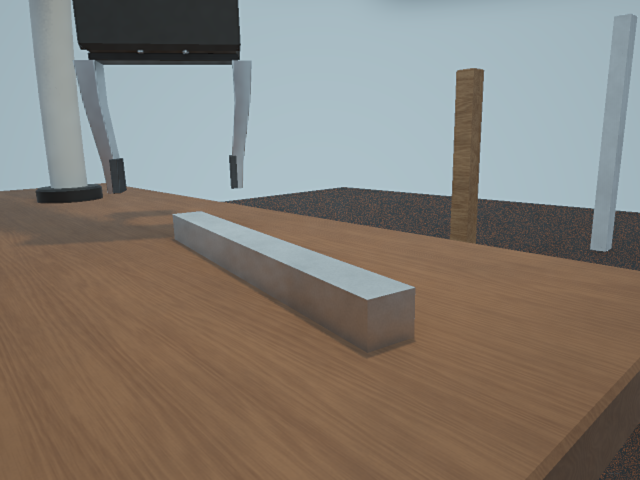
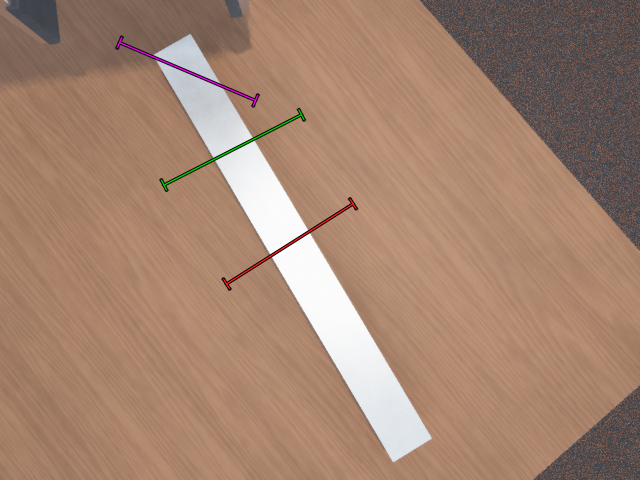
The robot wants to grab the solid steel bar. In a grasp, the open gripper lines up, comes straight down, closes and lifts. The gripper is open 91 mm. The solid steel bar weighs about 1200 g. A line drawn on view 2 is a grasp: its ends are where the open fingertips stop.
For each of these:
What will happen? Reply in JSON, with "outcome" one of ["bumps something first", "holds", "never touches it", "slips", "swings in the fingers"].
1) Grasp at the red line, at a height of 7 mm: {"outcome": "holds"}
